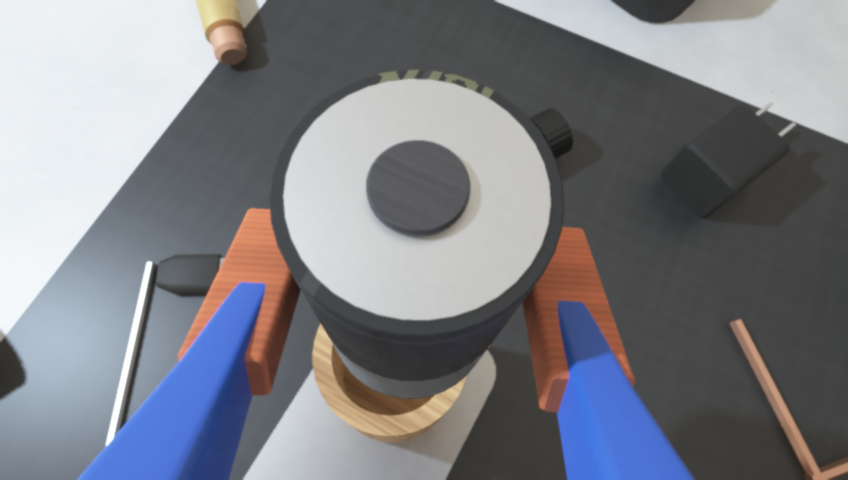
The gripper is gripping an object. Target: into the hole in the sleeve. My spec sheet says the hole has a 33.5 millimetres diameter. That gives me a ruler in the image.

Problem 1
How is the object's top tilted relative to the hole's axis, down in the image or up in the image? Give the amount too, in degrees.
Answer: 0°
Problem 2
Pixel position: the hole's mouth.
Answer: (391, 353)
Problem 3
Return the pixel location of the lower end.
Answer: (410, 318)
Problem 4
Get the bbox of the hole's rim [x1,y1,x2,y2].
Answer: [331, 296, 449, 415]
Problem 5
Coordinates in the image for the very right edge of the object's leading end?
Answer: (488, 319)
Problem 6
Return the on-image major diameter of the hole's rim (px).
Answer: 120 px
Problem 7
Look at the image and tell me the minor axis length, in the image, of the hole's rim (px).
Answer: 118 px
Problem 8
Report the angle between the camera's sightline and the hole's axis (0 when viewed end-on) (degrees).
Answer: 10°
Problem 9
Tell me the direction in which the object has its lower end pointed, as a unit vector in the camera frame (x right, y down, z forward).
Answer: [-0.04, 0.36, 0.93]
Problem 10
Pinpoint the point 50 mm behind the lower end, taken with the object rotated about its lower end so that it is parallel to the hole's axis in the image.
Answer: (416, 227)
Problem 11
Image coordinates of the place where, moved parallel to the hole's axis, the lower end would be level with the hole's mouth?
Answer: (408, 354)
